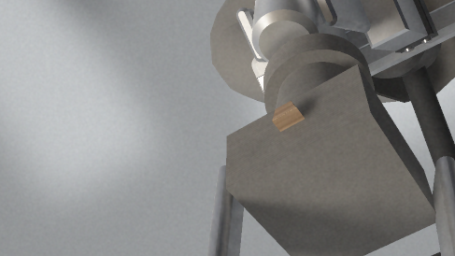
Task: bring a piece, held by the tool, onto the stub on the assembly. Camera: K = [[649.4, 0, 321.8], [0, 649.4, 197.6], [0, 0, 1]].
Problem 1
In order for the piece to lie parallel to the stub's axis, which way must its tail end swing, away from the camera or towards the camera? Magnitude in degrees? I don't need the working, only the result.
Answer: Away, 6°
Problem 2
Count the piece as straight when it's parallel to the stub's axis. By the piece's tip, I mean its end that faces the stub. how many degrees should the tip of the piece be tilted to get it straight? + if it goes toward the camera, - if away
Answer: +6°
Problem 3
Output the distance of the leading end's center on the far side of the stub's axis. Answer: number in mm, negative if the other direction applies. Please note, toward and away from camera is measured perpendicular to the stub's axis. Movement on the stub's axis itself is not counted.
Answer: 10
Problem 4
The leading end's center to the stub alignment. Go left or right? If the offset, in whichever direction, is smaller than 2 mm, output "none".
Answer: Left
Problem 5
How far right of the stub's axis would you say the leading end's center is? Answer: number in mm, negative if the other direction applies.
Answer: 9
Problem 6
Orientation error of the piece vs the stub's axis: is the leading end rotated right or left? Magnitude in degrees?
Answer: Left, 5°
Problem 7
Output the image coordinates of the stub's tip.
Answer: (285, 43)
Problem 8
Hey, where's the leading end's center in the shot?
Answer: (316, 81)
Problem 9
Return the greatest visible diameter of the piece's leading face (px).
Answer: 107 px
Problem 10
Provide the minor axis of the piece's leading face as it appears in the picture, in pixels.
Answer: 91 px
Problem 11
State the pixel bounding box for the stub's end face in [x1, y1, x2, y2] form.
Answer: [258, 20, 312, 65]
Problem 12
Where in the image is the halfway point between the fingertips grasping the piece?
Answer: (336, 182)
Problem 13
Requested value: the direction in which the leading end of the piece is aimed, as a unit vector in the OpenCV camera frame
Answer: [-0.10, -0.67, 0.73]
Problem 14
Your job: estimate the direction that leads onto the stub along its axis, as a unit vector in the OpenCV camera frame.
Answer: [-0.01, -0.75, 0.66]
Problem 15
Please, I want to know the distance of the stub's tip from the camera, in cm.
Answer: 17.9 cm
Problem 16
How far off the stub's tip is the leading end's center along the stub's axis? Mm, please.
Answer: 3 mm
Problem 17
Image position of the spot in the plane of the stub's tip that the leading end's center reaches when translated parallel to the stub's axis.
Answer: (316, 75)
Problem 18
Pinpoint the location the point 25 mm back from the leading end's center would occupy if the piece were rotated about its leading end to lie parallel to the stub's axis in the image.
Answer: (317, 143)
